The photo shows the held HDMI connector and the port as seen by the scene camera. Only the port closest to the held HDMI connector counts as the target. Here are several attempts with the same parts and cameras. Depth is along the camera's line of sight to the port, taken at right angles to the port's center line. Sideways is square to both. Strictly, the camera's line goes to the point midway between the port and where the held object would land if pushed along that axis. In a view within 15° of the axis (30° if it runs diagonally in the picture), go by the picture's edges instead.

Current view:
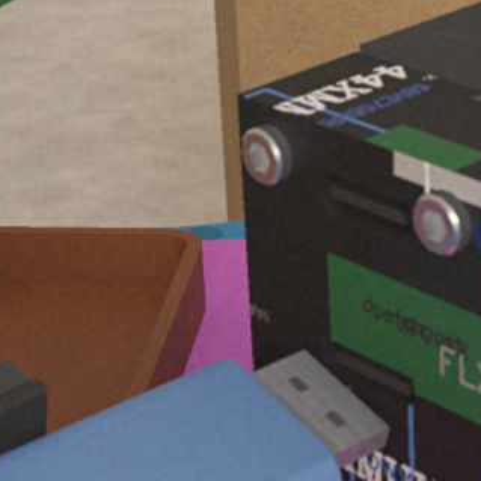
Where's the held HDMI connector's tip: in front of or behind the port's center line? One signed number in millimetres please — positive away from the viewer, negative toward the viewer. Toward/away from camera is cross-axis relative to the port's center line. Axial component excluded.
-1.4
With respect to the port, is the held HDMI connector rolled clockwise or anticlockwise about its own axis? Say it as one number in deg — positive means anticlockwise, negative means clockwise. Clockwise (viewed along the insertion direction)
-16
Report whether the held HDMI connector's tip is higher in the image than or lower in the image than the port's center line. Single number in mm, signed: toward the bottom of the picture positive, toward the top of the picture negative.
1.4
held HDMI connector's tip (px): (344, 402)
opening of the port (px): (367, 376)

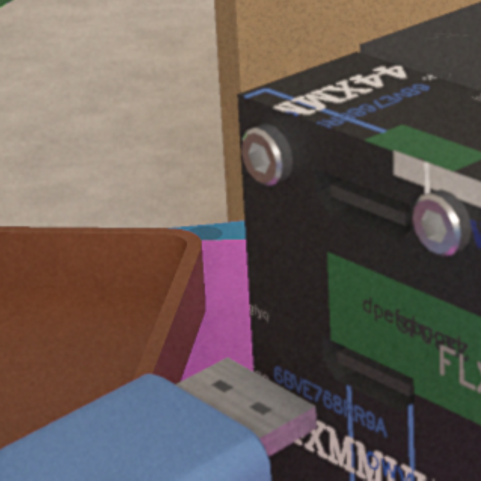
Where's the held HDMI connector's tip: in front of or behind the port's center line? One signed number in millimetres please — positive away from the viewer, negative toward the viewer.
1.9
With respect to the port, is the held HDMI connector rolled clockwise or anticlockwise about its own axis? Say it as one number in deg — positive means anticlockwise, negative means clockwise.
-2
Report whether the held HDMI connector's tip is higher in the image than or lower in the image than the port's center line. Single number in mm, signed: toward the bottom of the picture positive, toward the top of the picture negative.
-2.4
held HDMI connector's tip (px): (273, 398)
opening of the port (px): (367, 376)
